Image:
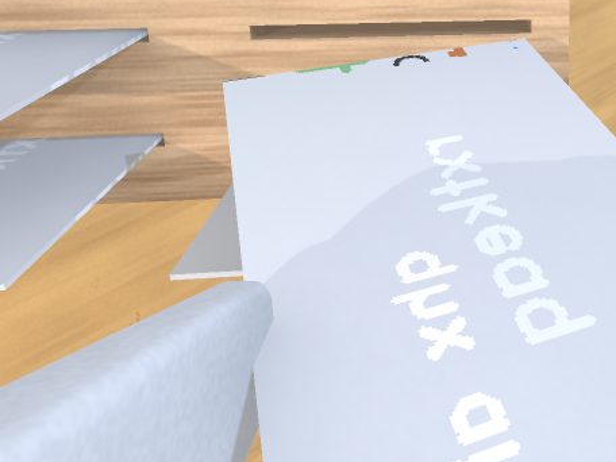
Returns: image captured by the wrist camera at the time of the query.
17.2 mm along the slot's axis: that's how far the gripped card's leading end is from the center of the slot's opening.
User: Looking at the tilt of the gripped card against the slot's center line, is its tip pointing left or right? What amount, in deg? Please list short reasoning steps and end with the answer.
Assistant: Tip at (386, 59)
50 mm back along its center line: (480, 240)
If it were straight, that would be at (342, 182)
The difference has a component of 131.2 px right
At about 8.58 px/mm, that's 131.2 / 8.58 = 15.3 mm
Its tail end leans asin(15.3 / 50) = 18° that way, so its tip points left
Final answer: Left, 18 degrees

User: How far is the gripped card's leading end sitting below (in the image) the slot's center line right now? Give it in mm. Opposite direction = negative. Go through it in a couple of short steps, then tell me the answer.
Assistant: Tip at (386, 59), slot at (394, 29)
Gap along the axis ≈ 17.2 mm
Pushed straight in, it lands at (394, 36)
Its miss has a component of 7.0 px down in the image
Scale that way ≈ 4.8 px/mm
Offset = 7.0 / 4.8 = 1.5 mm
Final answer: 1.5

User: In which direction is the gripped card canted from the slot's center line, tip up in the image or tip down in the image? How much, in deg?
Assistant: Up, 12 degrees

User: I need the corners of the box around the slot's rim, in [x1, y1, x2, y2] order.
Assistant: [249, 19, 531, 39]

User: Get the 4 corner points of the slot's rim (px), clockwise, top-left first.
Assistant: (249, 25), (531, 19), (531, 33), (250, 39)

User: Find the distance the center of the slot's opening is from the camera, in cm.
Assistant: 14.8 cm

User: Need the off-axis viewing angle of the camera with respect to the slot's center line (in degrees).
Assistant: 15 degrees
